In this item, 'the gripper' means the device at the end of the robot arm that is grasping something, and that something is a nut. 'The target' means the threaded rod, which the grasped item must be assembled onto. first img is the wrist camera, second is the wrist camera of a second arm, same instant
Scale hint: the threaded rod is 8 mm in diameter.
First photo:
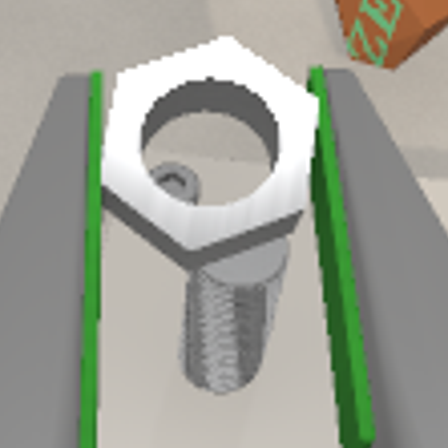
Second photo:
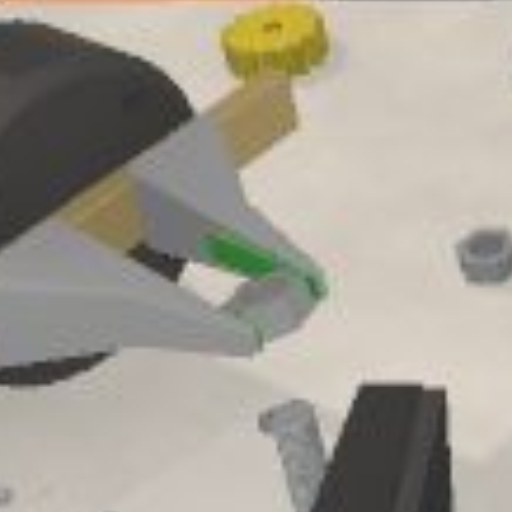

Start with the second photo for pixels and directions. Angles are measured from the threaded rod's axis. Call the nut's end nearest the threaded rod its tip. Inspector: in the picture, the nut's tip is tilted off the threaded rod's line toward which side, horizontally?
Right
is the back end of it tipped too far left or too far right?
left
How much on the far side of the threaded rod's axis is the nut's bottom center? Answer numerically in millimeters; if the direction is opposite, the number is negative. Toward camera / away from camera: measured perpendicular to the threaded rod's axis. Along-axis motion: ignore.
4.7
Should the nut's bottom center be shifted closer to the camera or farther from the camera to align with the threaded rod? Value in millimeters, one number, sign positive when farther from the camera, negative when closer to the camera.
-4.7
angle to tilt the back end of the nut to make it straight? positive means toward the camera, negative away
+14°
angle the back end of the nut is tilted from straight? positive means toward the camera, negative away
-14°
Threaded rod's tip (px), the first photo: [240, 247]
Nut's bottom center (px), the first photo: [205, 170]
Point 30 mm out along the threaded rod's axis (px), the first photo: [278, 12]
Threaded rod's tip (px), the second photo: [292, 413]
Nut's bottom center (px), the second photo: [276, 323]
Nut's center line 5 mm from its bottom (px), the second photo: [266, 299]
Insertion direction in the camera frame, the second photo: [0.08, 0.85, 0.53]
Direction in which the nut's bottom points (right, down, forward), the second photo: [0.30, 0.89, 0.35]
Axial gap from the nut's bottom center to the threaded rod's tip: 16.6 mm
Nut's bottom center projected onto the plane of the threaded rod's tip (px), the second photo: [295, 395]
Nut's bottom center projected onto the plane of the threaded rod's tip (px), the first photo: [192, 279]
